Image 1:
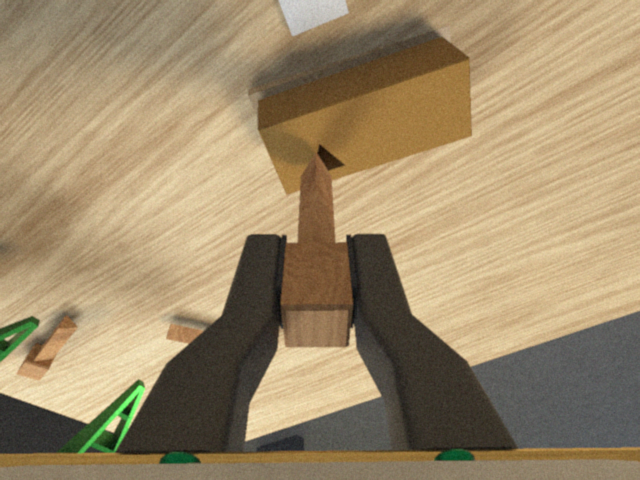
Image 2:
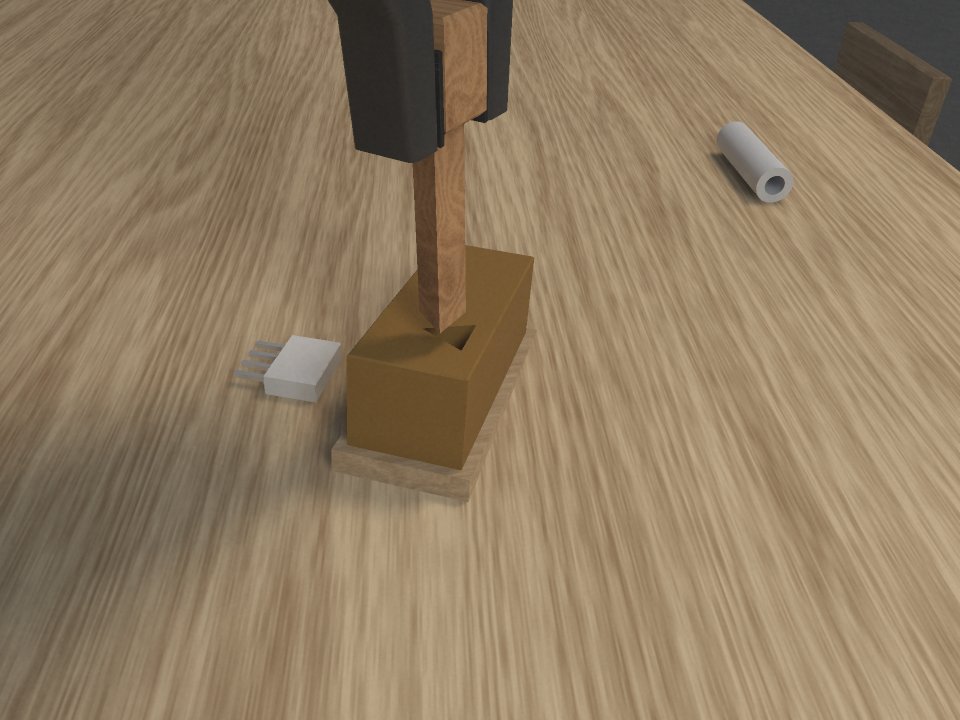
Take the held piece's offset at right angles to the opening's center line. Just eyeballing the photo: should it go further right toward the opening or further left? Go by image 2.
It should go further right.

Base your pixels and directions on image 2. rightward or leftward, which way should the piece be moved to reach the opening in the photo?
rightward

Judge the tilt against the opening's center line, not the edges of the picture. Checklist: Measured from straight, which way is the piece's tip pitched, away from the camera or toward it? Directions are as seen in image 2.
The tip is pitched 4.4° away from the camera.

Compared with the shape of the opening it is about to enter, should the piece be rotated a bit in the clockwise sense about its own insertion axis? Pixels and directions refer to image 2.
No

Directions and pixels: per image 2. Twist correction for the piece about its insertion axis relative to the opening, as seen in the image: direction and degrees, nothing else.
counterclockwise 16.7°

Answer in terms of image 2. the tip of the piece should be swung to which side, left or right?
left

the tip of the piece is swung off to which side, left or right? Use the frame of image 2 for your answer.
right

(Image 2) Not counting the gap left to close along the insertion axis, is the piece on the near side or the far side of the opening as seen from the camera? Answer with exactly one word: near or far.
near

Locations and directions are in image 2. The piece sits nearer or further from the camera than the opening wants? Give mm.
Nearer, 3.0 mm.

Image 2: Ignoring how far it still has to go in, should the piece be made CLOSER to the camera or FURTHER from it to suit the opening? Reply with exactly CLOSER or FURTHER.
FURTHER
